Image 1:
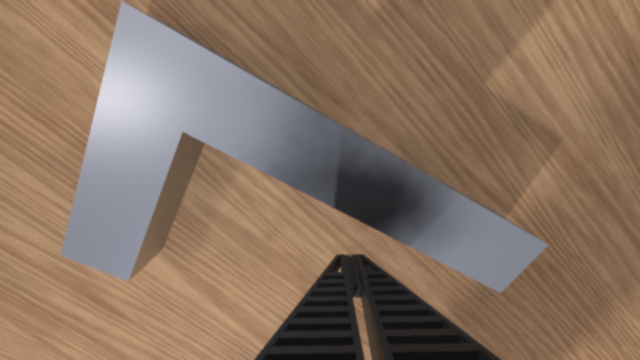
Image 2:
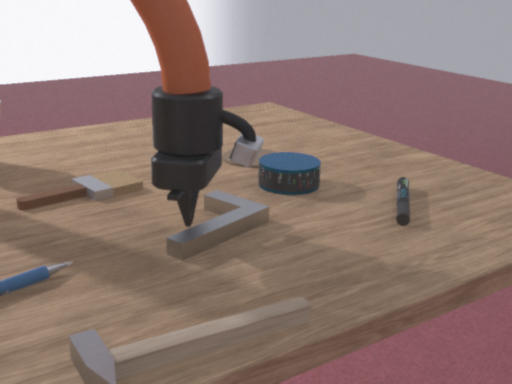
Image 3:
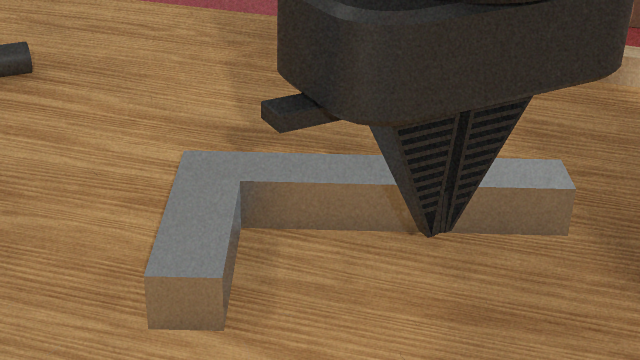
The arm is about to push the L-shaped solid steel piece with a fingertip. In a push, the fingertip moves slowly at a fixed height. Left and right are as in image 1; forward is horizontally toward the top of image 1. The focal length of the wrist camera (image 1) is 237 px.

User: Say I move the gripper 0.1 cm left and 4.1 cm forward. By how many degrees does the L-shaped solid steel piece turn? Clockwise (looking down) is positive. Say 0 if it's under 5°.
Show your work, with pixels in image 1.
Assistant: The push goes from (349, 259) to (350, 155).
In image 1, it goes mostly up.
The center of mass is at (282, 173).
The push's line passes right of the center of mass.
Pushing up, right of the center of mass, turns it counterclockwise.
Answer: -17
